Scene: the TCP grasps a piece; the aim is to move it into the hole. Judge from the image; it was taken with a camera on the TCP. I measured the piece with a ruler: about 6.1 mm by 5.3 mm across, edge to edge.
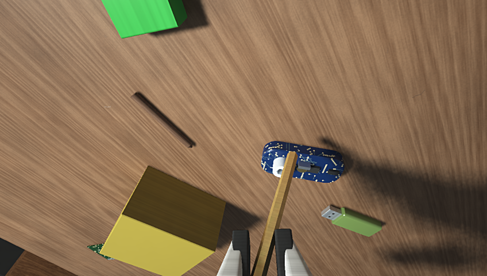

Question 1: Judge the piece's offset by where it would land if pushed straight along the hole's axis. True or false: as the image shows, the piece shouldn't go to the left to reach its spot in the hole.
False

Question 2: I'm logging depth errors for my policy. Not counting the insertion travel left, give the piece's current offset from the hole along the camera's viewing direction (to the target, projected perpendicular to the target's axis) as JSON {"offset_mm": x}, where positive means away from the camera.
{"offset_mm": -25.0}

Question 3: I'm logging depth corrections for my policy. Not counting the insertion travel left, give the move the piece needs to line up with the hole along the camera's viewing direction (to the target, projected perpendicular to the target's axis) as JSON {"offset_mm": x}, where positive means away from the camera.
{"offset_mm": 25.0}

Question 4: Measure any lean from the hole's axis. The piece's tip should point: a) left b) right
a
